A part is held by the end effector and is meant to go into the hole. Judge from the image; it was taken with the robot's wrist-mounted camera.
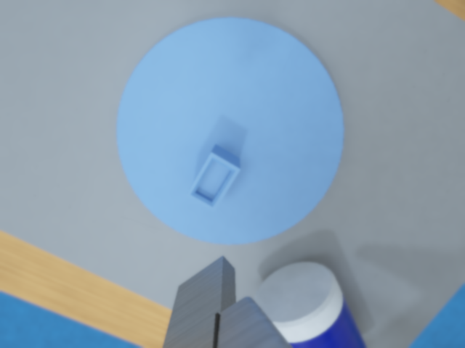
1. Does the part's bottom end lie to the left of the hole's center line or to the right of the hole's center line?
right

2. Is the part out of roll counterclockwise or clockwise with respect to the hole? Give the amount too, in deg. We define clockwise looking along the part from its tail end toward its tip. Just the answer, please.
clockwise, 21°

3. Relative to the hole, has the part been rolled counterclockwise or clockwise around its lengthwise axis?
clockwise

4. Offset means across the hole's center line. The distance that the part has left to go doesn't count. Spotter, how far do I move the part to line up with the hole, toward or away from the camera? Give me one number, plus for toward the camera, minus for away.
+2 mm

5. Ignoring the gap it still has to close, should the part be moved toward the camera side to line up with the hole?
Yes

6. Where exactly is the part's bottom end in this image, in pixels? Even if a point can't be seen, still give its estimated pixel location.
(206, 276)

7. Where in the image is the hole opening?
(212, 182)

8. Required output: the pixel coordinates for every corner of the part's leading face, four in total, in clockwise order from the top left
(178, 285), (223, 254), (235, 267), (191, 297)

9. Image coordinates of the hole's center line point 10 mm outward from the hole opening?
(211, 187)

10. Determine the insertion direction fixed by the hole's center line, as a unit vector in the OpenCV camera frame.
[0.01, -0.25, 0.97]

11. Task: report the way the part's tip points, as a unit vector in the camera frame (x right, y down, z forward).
[-0.01, -0.28, 0.96]

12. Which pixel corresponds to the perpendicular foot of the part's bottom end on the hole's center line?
(188, 265)

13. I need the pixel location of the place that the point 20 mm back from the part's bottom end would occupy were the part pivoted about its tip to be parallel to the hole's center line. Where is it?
(197, 330)

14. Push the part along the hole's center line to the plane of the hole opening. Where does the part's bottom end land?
(221, 188)
